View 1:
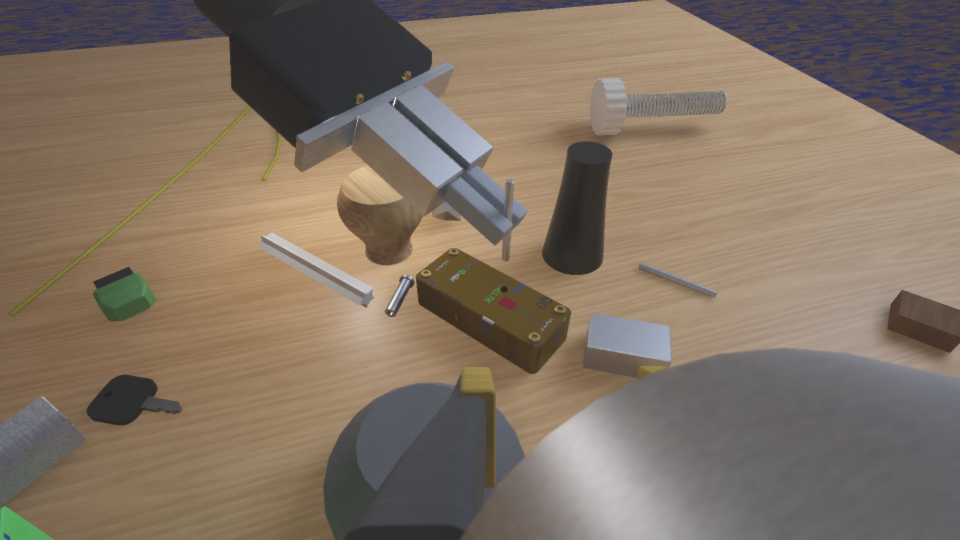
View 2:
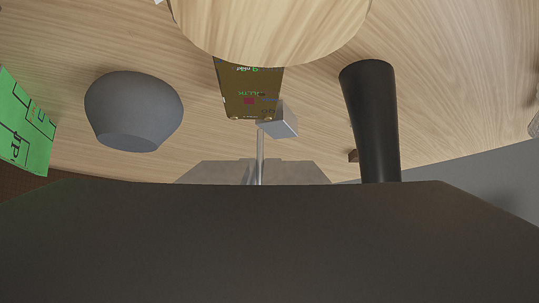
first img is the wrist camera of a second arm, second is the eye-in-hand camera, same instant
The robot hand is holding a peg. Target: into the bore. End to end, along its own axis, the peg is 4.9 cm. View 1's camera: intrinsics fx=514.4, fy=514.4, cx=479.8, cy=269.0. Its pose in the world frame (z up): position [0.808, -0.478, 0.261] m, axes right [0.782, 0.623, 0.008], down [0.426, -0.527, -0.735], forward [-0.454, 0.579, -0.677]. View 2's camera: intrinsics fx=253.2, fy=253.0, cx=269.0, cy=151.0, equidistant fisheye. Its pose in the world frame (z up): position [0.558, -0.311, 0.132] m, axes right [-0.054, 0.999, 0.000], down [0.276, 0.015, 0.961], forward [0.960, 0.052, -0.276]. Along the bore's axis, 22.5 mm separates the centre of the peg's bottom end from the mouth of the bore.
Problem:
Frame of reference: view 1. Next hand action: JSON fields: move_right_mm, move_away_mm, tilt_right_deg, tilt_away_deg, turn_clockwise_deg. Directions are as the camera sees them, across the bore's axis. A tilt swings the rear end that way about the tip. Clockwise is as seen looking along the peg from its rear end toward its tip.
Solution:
{"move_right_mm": 0.0, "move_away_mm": 0.1, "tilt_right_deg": 0, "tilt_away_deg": 0, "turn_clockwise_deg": 0}
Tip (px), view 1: (505, 259)
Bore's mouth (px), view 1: (504, 289)
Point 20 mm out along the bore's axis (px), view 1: (505, 262)
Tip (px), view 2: (260, 129)
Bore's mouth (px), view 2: (261, 94)
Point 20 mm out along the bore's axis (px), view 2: (260, 125)
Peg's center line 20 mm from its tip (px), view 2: (260, 163)
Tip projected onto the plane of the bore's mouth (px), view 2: (261, 94)
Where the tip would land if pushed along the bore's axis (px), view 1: (504, 289)
